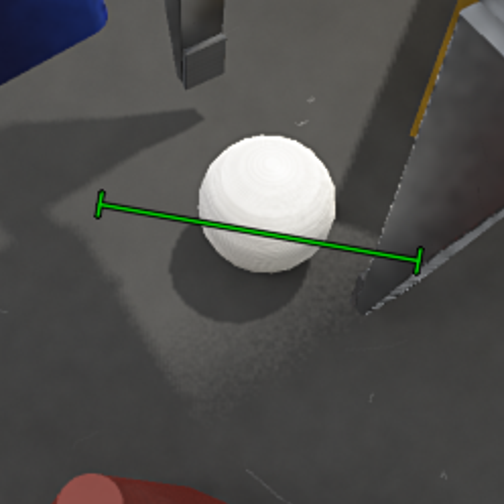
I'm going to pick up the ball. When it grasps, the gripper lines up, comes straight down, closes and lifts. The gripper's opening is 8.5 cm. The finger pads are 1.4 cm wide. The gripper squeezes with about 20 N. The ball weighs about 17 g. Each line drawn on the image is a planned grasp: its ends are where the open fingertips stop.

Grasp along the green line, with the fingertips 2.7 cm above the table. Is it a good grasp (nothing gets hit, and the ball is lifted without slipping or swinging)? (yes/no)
no
